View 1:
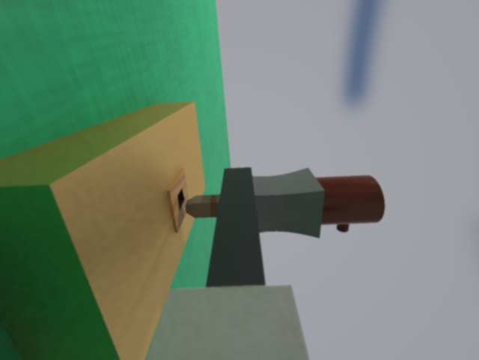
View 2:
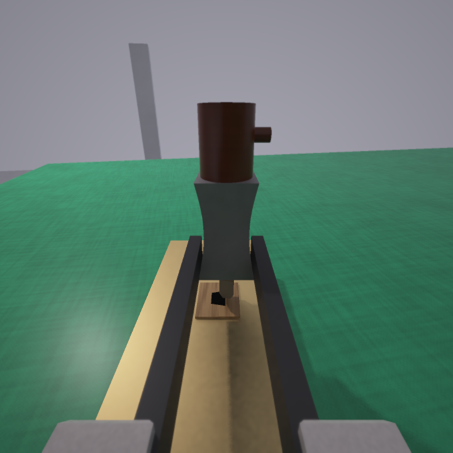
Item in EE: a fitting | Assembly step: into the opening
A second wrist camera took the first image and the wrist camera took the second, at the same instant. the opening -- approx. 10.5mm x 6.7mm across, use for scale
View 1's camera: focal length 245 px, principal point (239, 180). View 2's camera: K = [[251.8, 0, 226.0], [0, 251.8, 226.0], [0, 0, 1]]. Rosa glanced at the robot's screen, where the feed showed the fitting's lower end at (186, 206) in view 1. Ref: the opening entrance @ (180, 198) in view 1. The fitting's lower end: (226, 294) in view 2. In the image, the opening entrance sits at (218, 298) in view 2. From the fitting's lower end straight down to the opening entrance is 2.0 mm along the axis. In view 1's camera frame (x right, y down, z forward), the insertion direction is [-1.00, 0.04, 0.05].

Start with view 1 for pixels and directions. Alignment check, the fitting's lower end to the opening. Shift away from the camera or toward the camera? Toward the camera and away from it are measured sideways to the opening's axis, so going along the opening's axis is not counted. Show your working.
View 1: tip at (186, 206), opening at (180, 198)
View 2: tip at (226, 294), opening at (218, 298)
Let g be the gap along the axis, d the offset away from view 1's camera, and s the offset downward in view 1
s ≈ 3.4 mm
In view 1 it looks 2.3 mm out along the axis: 0.96 g + 0.28 d = 2.3
In view 2 it looks 3.7 mm across the axis (right is positive): 0.52 d + 0.86 s = 3.7
Solving: g = 2.0 mm, d = 1.5 mm
Final answer: Toward
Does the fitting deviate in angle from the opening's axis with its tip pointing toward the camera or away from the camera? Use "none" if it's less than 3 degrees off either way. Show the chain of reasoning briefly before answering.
If it were straight, the fitting would be seen about 75° from end-on
It's seen about 77° from end-on
Its tail end leans 77 - 75 = 2° away from the camera, so its tip points toward the camera
Final answer: none
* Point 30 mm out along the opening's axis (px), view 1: (250, 195)
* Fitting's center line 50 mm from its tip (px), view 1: (301, 201)
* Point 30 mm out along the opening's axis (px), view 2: (216, 241)
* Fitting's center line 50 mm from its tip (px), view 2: (226, 188)
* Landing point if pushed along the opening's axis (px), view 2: (226, 298)
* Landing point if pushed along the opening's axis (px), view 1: (182, 206)
